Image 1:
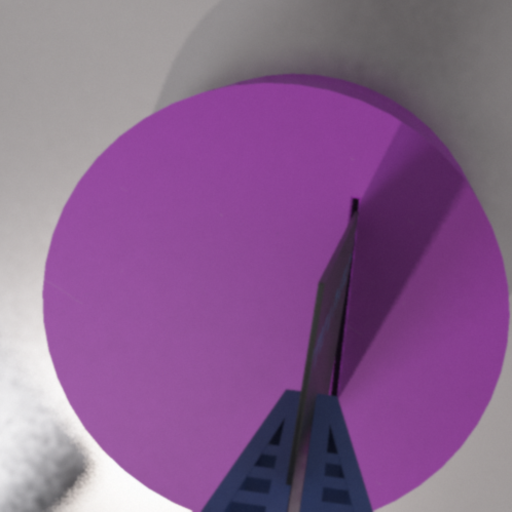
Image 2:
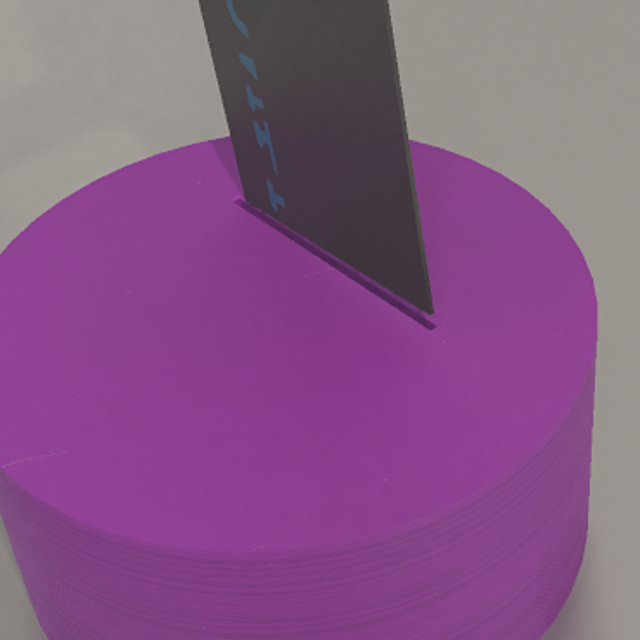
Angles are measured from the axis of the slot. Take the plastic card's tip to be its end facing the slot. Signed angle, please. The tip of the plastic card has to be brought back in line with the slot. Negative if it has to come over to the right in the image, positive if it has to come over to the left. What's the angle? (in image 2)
4°
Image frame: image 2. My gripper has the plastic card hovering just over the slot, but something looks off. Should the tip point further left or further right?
Further left.
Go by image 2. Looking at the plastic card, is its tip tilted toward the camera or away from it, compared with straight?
toward
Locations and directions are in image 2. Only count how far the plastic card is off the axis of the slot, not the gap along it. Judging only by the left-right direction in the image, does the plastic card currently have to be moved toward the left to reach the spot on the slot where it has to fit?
Yes
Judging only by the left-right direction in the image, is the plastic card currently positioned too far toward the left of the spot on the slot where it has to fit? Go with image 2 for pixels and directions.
No
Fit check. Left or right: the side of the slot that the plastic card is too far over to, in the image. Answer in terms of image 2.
Right
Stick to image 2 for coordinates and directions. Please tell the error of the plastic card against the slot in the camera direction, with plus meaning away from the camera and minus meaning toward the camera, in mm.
-2.4 mm
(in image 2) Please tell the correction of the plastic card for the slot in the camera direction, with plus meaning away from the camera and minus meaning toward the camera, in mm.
+2.4 mm
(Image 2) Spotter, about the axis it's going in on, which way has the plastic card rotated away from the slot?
Clockwise
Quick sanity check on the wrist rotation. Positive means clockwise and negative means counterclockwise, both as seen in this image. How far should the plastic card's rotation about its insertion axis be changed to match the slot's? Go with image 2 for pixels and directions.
-3°
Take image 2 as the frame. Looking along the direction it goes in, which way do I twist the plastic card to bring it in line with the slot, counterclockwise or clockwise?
Twist it 3° counterclockwise.
